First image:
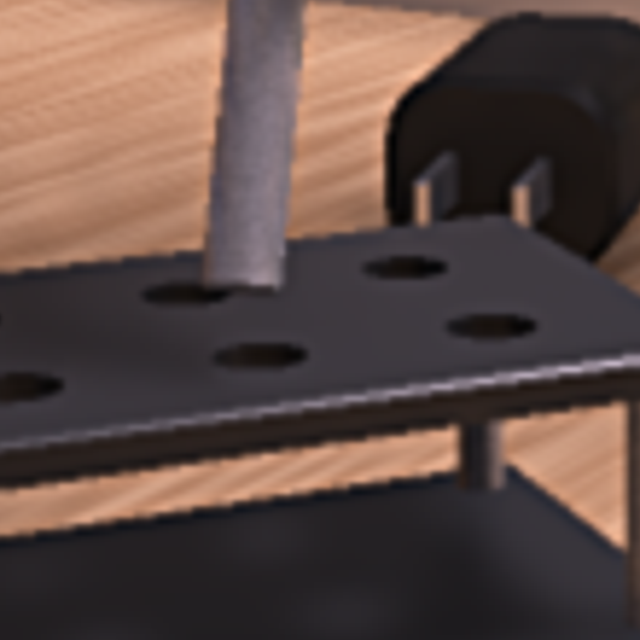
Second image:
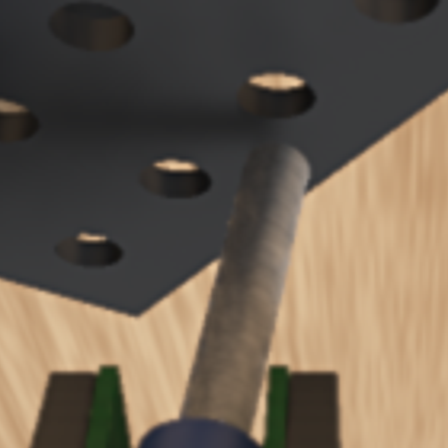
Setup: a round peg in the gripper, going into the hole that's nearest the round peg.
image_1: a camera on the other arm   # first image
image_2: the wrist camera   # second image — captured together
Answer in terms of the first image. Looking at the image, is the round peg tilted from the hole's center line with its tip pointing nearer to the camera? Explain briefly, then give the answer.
If it were straight, the round peg would be seen about 74° from end-on
It's seen about 94° from end-on
Its back end leans 94 - 74 = 20° further from the camera, so its tip points nearer to the camera
Answer: yes

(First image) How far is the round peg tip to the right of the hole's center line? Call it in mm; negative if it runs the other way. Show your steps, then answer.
Tip at (239,290), hole at (260,356)
Gap along the axis ≈ 6.8 mm
Pushed straight in, it lands at (241,365)
Its miss has a component of 19.3 px to the left
Scale that way ≈ 11.39 px/mm
Offset = 19.3 / 11.39 = 1.7 mm
Answer: -1.7

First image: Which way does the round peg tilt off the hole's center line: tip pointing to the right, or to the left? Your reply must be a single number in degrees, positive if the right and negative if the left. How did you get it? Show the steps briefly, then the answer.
Tip at (239,290)
20 mm back along its center line: (261,65)
If it were straight, that would be at (235,67)
The difference has a component of 25.9 px to the right
At about 11.47 px/mm, that's 25.9 / 11.47 = 2.3 mm
Its back end leans asin(2.3 / 20) = 7° that way, so its tip points to the left
Answer: -7

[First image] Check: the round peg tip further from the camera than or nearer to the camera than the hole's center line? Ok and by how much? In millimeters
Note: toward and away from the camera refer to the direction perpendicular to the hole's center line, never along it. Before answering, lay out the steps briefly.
The first image: tip at (239,290), hole at (260,356)
The second image: tip at (277,166), hole at (276,97)
Let g be the gap along the axis, d the offset away from the first image's camera, and s the offset to the right in the first image
s ≈ -1.7 mm
In the first image it looks 5.8 mm out along the axis: 0.96 g + 0.29 d = 5.8
In the second image it looks 7.3 mm out along the axis: 0.84 g - 0.41 d - 0.35 s = 7.3
Solving: g = 6.8 mm, d = -2.5 mm
Answer: nearer, 2.5 mm
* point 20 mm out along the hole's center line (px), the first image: (256,136)
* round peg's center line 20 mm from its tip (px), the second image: (247,292)
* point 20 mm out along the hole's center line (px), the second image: (271,261)
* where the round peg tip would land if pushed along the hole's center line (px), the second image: (279,112)
